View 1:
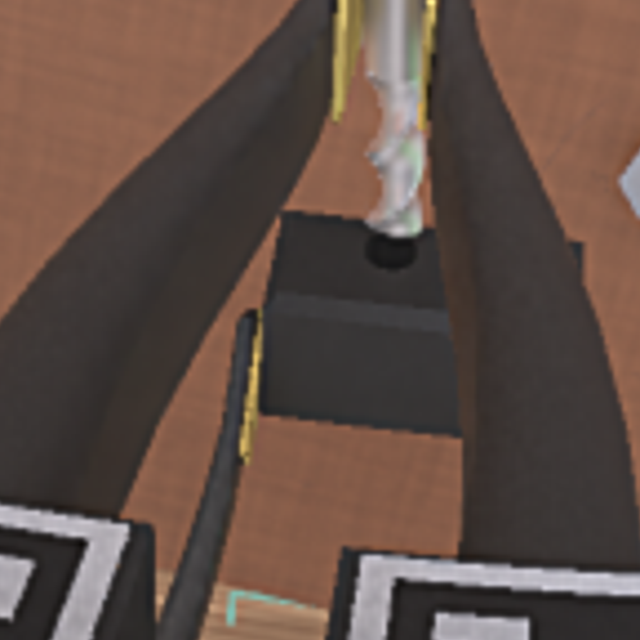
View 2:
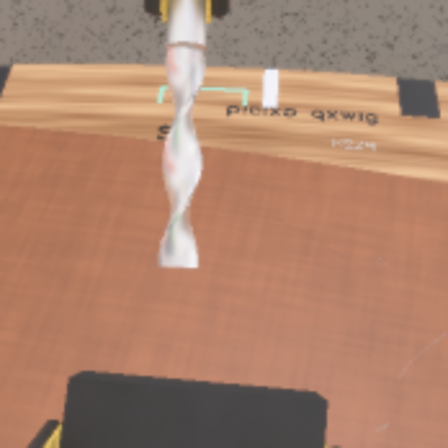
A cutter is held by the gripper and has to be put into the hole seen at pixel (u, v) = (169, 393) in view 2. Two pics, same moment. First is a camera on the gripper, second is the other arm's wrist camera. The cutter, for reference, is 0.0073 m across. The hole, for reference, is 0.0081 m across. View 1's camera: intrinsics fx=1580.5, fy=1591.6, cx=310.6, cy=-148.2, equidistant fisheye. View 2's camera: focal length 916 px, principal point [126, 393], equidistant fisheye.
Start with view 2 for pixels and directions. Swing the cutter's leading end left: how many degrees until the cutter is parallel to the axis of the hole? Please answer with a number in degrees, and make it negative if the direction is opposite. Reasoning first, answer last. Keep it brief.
Leading end at [177, 267]
30 mm back along its center line: [184, 104]
If it were straight, that would be at [193, 125]
The difference has a component of 10.4 px left
At about 5.35 px/mm, that's 10.4 / 5.35 = 1.9 mm
Its tail end leans asin(1.9 / 30) = 4° that way, so its leading end points right
Answer: 4
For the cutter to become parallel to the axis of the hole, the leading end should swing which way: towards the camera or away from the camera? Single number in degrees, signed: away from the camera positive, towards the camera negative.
-20
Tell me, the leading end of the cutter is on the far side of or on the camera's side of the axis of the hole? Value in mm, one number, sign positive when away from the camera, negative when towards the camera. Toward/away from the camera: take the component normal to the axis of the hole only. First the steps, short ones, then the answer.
View 2: leading end at [177, 267], hole at [169, 393]
View 1: leading end at [394, 223], hole at [391, 250]
Let g be the gap along the axis, d the offset away from view 2's camera, and s the offset to the right in view 2
s ≈ -1.1 mm
In view 2 it looks 22.7 mm out along the axis: 0.97 g - 0.25 d = 22.7
In view 1 it looks 3.5 mm out along the axis: 0.72 g + 0.7 d + 0.05 s = 3.5
Solving: g = 19.5 mm, d = -15.0 mm
Answer: -15.0
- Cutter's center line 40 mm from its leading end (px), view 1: [396, 60]
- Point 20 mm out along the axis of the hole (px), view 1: [402, 147]
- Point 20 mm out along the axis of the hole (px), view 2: [180, 295]
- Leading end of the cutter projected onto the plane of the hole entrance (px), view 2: [166, 371]
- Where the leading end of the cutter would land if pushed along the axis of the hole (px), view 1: [383, 325]
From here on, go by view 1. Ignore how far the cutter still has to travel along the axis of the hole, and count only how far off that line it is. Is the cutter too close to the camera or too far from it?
Too close
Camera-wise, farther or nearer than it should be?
Nearer
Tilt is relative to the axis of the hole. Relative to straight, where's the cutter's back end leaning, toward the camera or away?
It's leaning toward the camera.
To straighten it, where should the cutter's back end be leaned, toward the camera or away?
It should be leaned away from the camera.
